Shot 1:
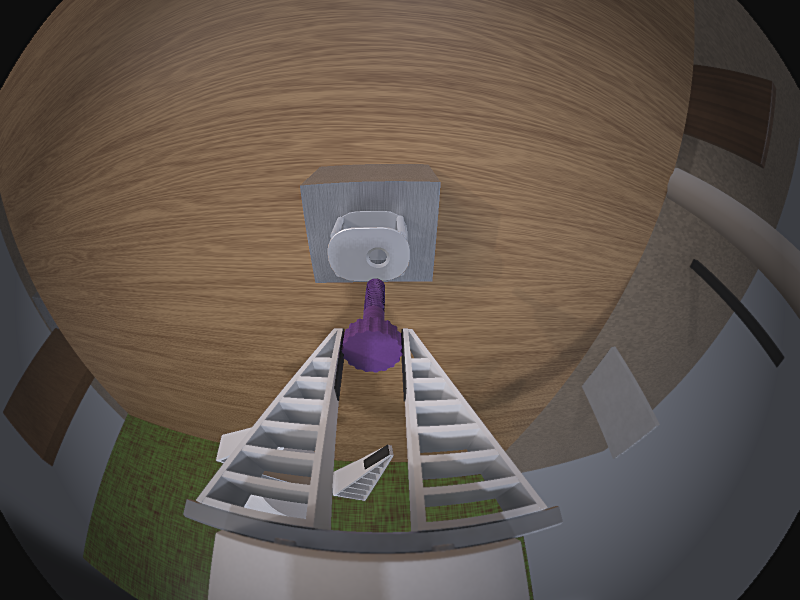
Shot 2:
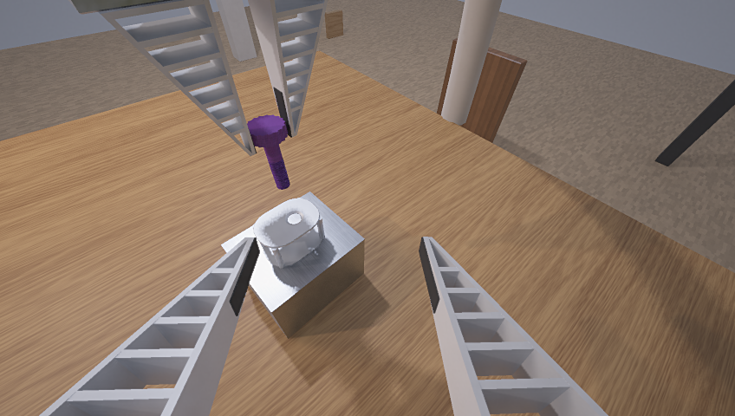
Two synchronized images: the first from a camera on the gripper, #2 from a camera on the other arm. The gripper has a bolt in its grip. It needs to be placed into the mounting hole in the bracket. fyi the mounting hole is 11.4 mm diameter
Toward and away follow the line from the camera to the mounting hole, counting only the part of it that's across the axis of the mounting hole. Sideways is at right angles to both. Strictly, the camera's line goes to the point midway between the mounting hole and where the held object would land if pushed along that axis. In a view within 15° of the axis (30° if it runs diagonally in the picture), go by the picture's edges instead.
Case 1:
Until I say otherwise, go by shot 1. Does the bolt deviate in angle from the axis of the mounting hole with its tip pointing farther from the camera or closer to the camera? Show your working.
Tip at (375, 285)
30 mm back along its center line: (373, 322)
If it were straight, that would be at (373, 325)
The difference has a component of 2.4 px closer to the camera
At about 1.64 px/mm, that's 2.4 / 1.64 = 1.5 mm
Its back end leans asin(1.5 / 30) = 3° that way, so its tip points farther from the camera
So: Farther

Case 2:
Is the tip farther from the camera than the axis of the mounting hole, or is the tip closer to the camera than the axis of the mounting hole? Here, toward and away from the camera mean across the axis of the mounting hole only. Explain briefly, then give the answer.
Shot 1: tip at (375, 285), mounting hole at (377, 257)
Shot 2: tip at (283, 185), mounting hole at (294, 217)
Let g be the gap along the axis, d the offset away from shot 1's camera, and s the offset to the right in shot 1
s ≈ -0.4 mm
In shot 1 it looks 14.8 mm out along the axis: 0.5 g + 0.87 d = 14.8
In shot 2 it looks 24.7 mm out along the axis: 0.65 g - 0.72 d + 0.24 s = 24.7
Solving: g = 34.8 mm, d = -3.0 mm
So: Closer
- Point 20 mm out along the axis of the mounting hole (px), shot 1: (376, 275)
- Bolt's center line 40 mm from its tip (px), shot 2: (268, 137)
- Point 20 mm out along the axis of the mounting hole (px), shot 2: (289, 201)
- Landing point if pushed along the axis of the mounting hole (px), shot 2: (292, 215)
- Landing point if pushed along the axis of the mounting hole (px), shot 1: (377, 253)
